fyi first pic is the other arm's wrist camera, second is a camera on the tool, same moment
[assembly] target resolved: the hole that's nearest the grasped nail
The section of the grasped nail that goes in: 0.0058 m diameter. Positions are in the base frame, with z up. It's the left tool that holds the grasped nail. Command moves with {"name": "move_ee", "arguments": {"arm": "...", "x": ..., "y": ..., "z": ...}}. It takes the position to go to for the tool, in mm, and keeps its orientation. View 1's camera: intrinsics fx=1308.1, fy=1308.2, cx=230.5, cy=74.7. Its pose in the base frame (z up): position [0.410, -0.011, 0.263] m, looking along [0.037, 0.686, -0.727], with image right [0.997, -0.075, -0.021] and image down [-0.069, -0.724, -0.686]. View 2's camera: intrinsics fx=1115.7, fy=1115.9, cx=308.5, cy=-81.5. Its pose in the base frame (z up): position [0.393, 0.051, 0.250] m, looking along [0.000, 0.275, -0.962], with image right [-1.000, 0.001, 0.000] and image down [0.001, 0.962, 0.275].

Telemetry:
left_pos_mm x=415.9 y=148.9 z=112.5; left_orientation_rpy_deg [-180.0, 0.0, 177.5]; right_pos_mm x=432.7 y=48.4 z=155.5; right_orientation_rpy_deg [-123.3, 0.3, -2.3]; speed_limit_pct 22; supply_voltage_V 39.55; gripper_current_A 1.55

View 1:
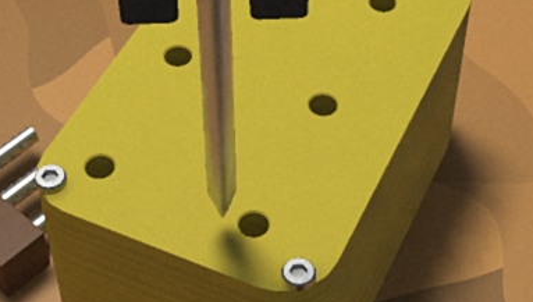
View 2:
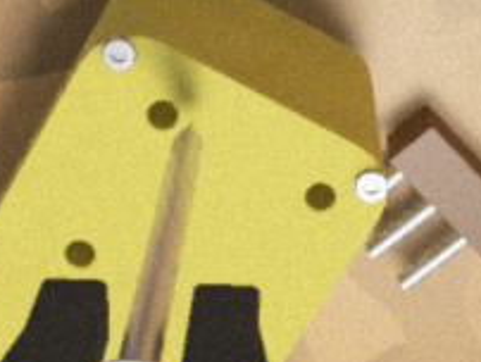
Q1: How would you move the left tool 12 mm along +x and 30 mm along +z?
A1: {"name": "move_ee", "arguments": {"arm": "left", "x": 427.9, "y": 148.9, "z": 142.5}}
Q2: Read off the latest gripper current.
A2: 1.55 A
